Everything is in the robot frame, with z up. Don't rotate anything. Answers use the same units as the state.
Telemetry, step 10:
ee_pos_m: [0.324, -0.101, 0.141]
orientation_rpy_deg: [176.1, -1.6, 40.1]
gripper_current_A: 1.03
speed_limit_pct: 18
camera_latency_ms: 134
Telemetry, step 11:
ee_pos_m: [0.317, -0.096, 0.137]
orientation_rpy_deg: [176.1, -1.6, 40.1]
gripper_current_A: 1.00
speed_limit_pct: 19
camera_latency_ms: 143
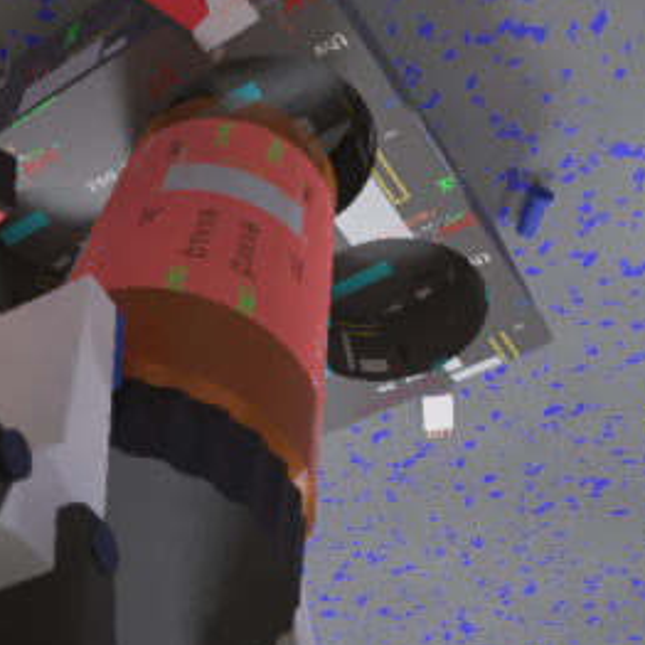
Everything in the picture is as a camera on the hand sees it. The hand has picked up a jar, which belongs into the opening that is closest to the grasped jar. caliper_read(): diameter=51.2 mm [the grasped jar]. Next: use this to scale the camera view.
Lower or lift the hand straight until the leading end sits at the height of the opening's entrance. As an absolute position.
[0.317, -0.096, 0.131]
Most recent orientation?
[176.1, -1.6, 40.1]
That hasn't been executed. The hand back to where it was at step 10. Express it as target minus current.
[0.007, -0.005, 0.004]
